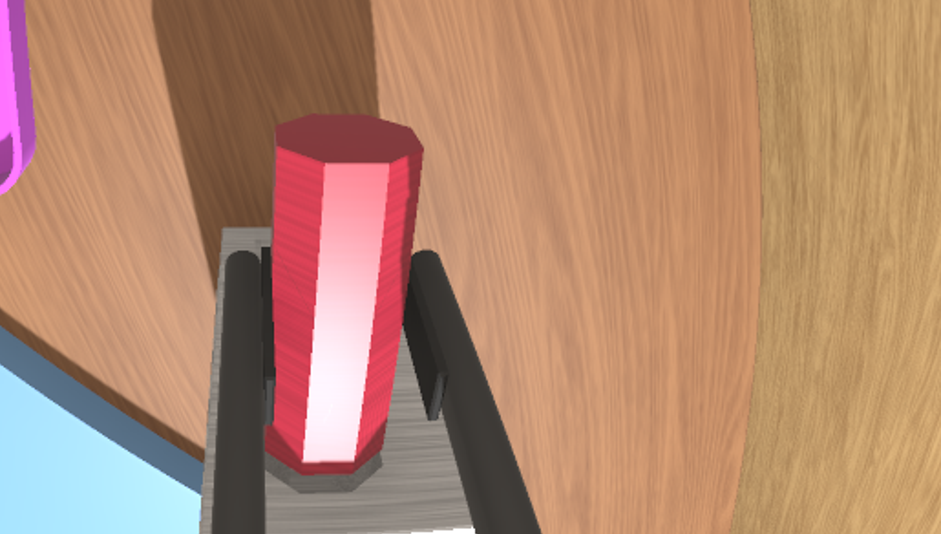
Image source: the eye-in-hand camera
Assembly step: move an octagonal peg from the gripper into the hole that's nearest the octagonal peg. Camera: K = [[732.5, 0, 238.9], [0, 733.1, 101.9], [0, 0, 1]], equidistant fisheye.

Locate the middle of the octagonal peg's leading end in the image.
[322, 434]
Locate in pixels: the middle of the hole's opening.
[321, 450]
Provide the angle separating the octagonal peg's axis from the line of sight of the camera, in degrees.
47
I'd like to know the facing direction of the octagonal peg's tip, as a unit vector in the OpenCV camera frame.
[-0.01, 0.96, 0.30]
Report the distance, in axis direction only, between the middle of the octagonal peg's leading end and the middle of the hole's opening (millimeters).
5
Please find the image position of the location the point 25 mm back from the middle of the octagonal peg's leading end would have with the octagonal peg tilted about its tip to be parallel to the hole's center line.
[331, 328]
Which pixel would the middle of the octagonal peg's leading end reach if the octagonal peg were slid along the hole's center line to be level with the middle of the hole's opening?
[320, 451]
